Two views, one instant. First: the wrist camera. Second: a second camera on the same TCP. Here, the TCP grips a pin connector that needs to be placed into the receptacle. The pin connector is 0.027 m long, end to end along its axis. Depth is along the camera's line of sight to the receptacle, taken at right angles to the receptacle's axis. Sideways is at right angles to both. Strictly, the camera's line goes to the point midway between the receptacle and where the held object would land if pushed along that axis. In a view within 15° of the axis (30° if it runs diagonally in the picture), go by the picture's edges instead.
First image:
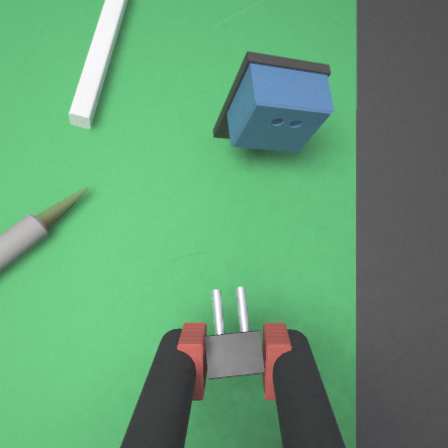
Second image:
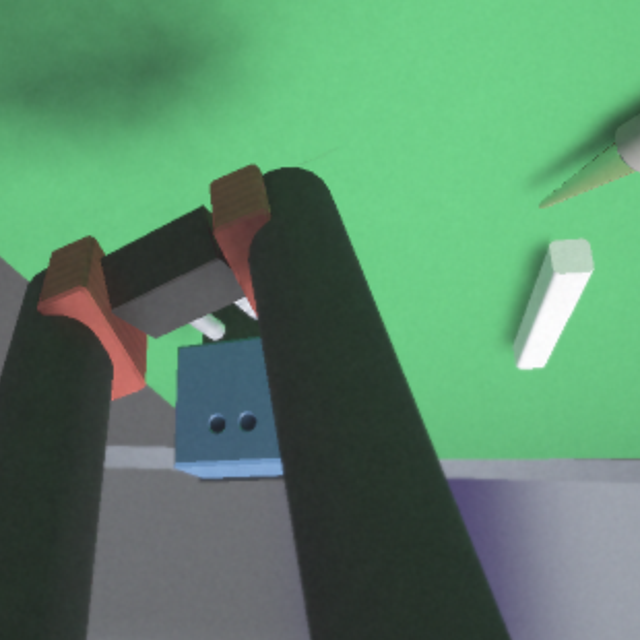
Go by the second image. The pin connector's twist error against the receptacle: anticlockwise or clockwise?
The twist error is anticlockwise.

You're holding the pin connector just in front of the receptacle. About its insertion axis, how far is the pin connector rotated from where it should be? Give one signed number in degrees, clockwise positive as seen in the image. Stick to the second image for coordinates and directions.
-18°

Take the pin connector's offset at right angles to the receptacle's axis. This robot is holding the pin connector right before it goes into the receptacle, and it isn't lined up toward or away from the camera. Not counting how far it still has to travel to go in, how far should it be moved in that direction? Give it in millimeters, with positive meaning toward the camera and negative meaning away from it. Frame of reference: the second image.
-25 mm

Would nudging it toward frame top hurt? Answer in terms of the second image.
Yes
